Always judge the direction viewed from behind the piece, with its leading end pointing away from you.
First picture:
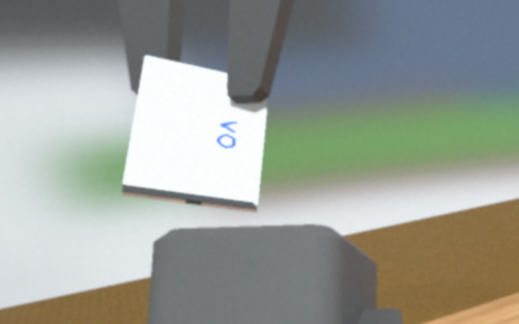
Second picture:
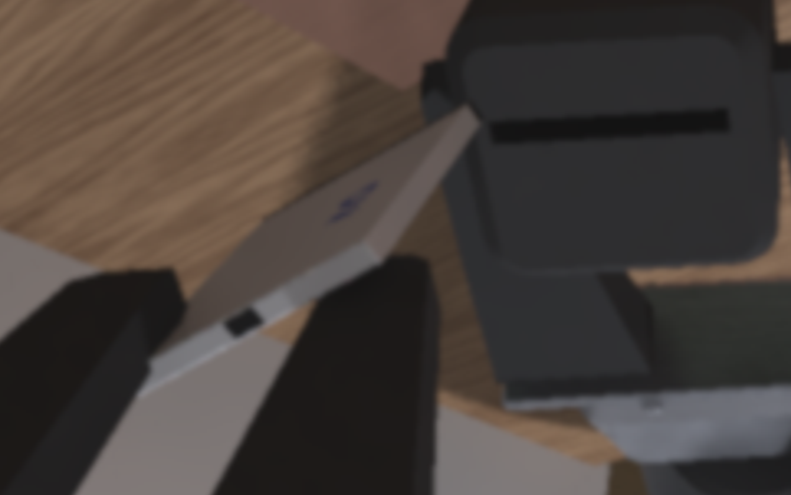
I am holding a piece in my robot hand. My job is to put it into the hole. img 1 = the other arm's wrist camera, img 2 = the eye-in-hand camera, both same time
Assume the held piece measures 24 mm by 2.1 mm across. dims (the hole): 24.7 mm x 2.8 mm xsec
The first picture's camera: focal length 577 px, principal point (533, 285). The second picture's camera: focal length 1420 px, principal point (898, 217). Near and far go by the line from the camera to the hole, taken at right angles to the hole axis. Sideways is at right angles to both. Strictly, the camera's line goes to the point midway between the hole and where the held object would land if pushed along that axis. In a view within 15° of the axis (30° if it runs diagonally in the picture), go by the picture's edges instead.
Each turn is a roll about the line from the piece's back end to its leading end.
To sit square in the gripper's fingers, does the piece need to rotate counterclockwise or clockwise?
Clockwise
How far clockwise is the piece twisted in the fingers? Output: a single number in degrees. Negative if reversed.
-27
